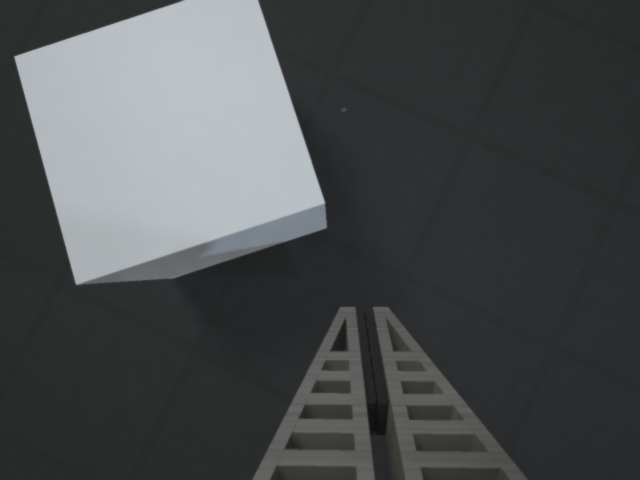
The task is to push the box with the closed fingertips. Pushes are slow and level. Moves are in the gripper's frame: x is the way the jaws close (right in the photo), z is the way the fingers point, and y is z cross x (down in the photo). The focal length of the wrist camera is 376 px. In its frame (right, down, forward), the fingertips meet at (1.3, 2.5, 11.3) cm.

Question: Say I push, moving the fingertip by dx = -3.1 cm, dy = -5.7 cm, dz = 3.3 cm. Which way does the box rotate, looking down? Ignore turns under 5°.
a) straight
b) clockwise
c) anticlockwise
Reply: c

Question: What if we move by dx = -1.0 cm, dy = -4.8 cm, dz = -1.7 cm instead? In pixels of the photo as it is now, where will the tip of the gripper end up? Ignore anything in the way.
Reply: (331, 187)

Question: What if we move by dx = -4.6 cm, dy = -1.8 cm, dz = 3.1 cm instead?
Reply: (227, 226)
